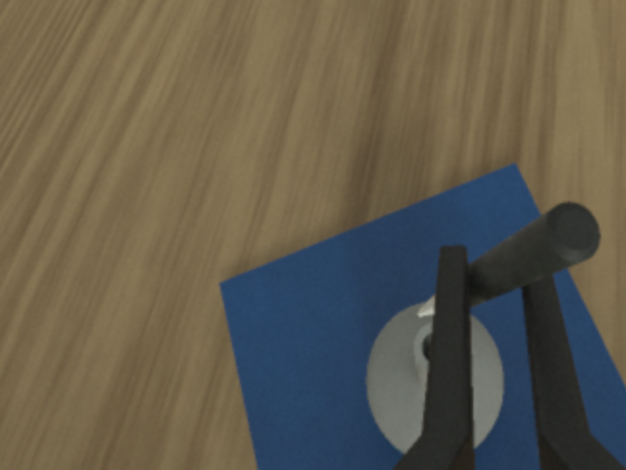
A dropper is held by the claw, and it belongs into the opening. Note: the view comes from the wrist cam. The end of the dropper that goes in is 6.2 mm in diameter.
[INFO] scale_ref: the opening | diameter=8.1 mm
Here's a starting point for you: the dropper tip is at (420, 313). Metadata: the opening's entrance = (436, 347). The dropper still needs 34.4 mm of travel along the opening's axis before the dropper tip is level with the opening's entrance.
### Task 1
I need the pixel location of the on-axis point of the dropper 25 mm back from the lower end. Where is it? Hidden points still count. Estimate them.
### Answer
(437, 303)
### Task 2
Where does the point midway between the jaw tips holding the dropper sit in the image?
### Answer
(493, 265)
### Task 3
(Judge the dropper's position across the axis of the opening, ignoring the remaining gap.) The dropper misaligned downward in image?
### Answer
No
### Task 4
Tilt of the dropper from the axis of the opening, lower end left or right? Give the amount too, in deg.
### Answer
9° left
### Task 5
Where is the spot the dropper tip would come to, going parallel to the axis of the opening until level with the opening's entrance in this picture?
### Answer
(421, 337)
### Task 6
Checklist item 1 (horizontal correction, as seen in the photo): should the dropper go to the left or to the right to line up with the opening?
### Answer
Right
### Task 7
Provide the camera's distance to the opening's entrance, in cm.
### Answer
23.0 cm
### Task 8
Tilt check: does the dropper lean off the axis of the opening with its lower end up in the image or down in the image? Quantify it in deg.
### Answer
6° up
